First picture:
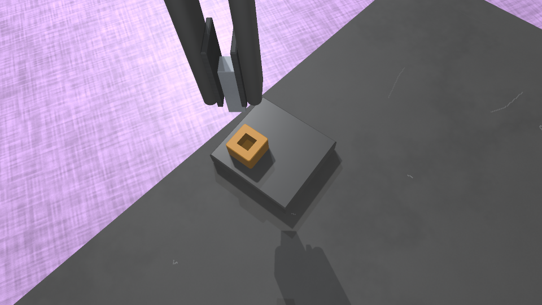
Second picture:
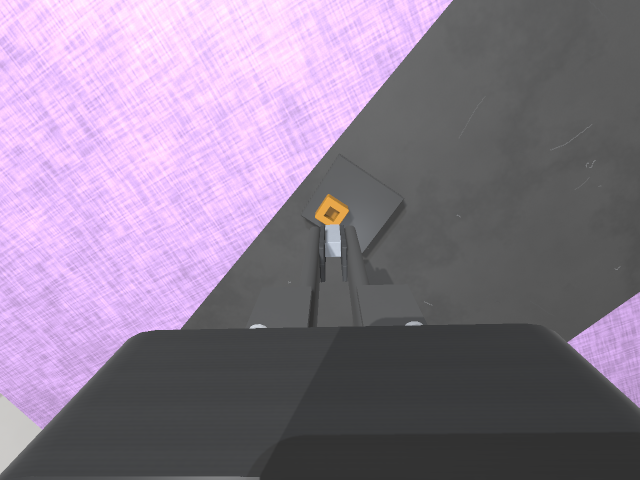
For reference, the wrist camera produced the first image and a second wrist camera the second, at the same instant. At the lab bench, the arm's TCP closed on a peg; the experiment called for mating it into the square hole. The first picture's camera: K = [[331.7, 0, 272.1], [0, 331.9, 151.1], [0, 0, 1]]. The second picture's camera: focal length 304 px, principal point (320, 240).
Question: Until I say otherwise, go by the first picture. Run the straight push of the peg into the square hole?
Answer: Not yet. Turn the peg 35° clockwise, as seen from its back end. Then push it straight in.
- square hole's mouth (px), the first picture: (246, 141)
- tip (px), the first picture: (238, 105)
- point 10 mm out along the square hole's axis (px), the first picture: (244, 133)
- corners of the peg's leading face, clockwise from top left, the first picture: (230, 97), (247, 98), (246, 112), (229, 112)
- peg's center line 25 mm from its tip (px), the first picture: (229, 70)
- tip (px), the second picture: (332, 231)
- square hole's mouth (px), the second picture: (331, 214)
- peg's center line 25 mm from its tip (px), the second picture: (332, 246)
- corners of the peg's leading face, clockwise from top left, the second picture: (325, 224), (339, 224), (339, 237), (325, 237)
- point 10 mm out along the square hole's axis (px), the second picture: (331, 218)
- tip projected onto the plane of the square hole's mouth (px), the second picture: (331, 214)
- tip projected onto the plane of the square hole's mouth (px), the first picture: (246, 141)
